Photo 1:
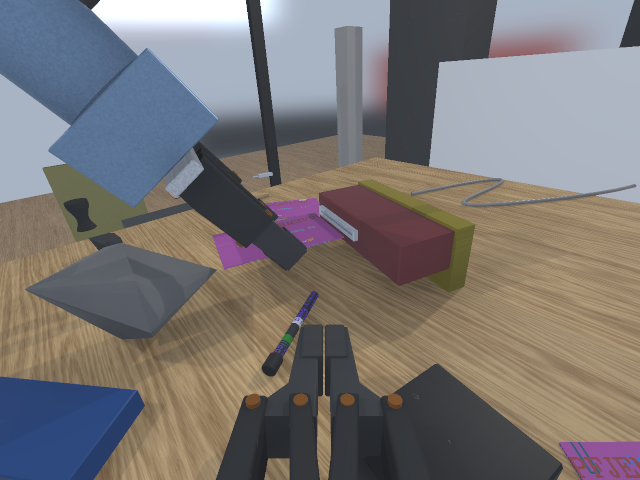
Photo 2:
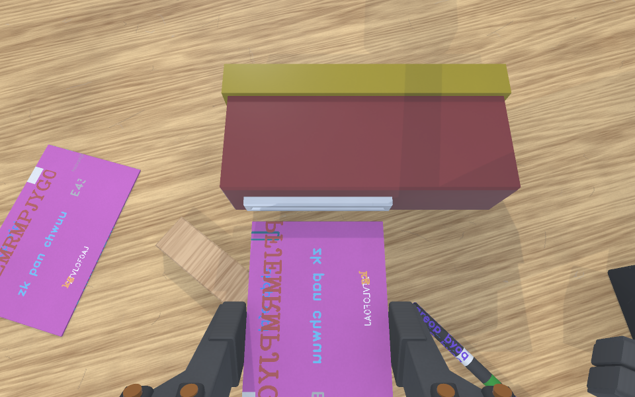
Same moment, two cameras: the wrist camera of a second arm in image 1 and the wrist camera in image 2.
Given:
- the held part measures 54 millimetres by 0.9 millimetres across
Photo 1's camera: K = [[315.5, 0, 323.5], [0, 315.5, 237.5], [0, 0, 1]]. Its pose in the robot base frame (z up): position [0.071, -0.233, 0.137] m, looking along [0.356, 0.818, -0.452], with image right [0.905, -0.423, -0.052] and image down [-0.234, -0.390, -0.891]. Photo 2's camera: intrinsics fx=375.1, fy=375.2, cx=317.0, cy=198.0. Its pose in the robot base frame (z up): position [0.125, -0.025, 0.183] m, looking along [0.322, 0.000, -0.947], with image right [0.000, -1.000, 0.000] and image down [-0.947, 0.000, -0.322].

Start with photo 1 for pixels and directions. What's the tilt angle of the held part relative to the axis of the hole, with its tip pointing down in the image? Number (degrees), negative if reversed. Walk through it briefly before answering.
Tip at [328, 224]
50 mm back along its center line: [267, 238]
If it were straight, that would be at [267, 238]
The difference has a component of 0.0 px up in the image
At about 1.35 px/mm, that's 0.0 / 1.35 = 0.0 mm
Its rear end leans asin(0.0 / 50) = 0° that way
Final answer: 0
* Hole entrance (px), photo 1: [334, 222]
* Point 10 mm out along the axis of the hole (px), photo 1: [323, 224]
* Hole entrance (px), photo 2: [317, 208]
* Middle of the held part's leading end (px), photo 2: [317, 221]
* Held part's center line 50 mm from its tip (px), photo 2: [317, 351]
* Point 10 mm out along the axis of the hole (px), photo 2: [318, 231]
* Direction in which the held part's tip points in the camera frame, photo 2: [0.00, -0.95, 0.32]
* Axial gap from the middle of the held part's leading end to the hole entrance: 5.5 mm
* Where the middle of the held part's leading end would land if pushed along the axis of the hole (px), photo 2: [317, 208]
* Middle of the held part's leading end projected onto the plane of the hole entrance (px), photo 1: [334, 222]

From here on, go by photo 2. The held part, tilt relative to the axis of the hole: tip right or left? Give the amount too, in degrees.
0°
